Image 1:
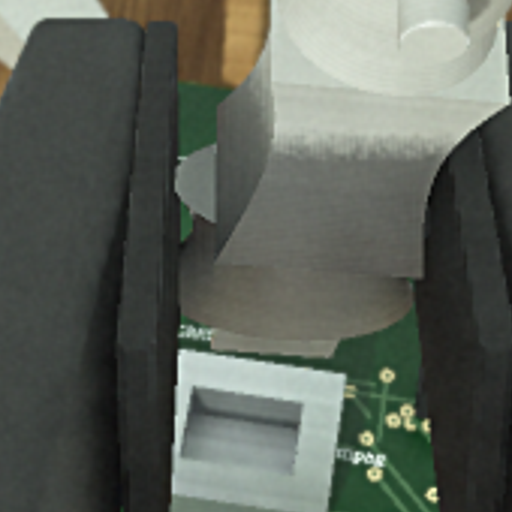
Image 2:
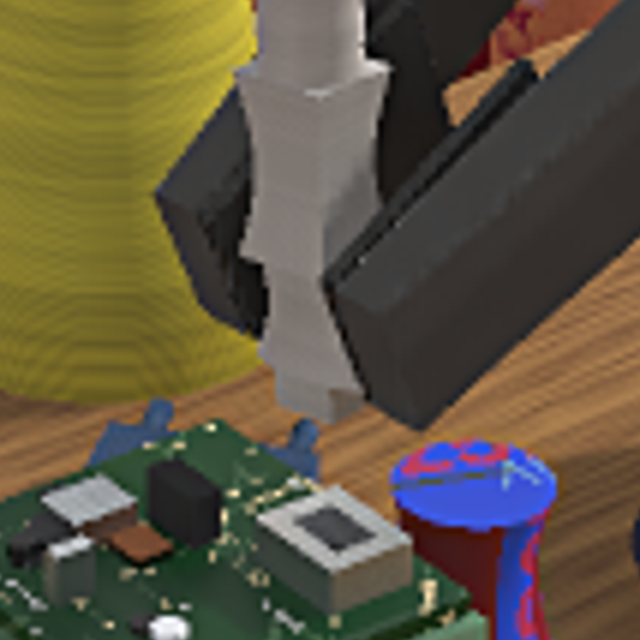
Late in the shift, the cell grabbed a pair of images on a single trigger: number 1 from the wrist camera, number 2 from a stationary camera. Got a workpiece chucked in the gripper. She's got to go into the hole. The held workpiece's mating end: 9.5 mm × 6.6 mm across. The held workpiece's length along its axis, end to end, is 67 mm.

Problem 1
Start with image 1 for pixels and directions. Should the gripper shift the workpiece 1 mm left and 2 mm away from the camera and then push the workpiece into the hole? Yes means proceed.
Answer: No. That move goes the wrong way. Tilt the workpiece's top 6 degrees left, pivoting on its tip. Turn it 8 degrees clockwise, as seen from its top. Move the workpiece 1 mm left and 2 mm toward the camera. Then push it straight in.

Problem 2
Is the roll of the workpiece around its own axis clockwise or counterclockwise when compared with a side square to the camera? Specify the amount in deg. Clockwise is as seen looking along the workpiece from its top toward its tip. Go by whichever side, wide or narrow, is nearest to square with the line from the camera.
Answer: 18 degrees counterclockwise

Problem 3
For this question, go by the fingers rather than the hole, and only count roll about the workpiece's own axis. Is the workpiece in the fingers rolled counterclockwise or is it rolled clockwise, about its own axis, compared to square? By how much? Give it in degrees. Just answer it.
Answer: 0 degrees
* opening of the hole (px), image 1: [241, 430]
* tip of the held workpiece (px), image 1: [270, 317]
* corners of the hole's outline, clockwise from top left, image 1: [192, 385], [303, 402], [292, 475], [178, 457]
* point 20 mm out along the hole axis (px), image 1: [253, 322]
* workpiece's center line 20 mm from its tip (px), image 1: [317, 193]
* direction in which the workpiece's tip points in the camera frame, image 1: [-0.19, 0.51, 0.84]
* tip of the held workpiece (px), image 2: [321, 407]
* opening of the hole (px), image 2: [334, 528]
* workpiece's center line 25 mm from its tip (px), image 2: [315, 216]
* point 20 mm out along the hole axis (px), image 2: [340, 389]
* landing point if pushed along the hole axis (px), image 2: [316, 528]
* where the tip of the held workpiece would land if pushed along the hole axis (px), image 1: [259, 412]

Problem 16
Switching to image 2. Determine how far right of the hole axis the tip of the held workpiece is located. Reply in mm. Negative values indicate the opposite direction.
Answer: -2

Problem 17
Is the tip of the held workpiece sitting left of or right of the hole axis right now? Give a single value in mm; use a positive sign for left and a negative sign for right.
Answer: 2
